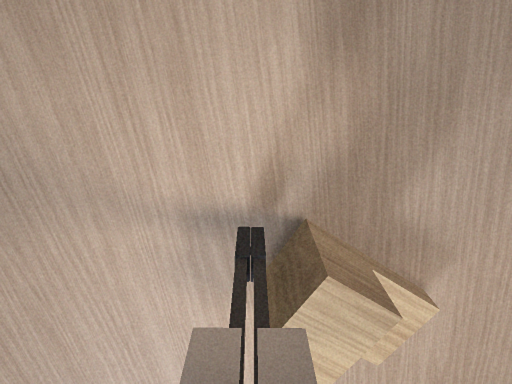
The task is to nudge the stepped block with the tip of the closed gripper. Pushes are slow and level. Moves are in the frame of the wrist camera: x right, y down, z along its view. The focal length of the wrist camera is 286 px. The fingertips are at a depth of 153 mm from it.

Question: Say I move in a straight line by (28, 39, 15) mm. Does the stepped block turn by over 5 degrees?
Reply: Yes.

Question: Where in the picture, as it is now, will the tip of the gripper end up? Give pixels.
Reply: (298, 300)
